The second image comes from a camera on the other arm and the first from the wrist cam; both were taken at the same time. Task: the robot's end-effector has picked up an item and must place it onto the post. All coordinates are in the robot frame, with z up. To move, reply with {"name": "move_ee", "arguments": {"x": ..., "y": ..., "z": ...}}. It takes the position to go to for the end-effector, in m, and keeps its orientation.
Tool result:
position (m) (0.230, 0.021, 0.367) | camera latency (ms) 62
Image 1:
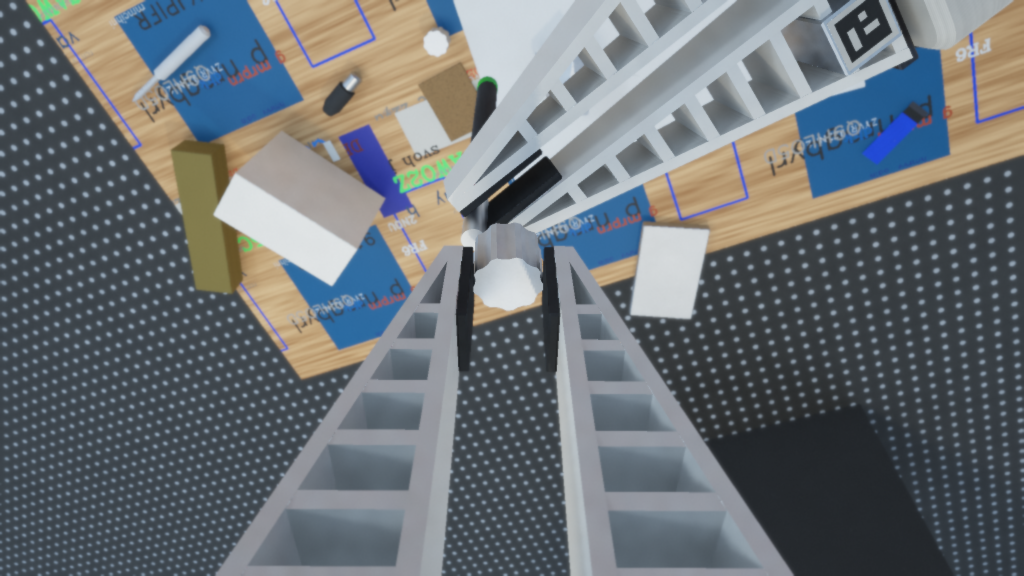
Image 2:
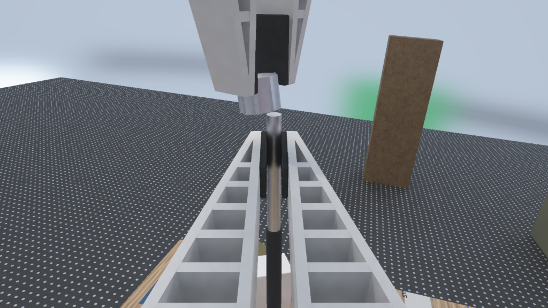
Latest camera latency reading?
62 ms
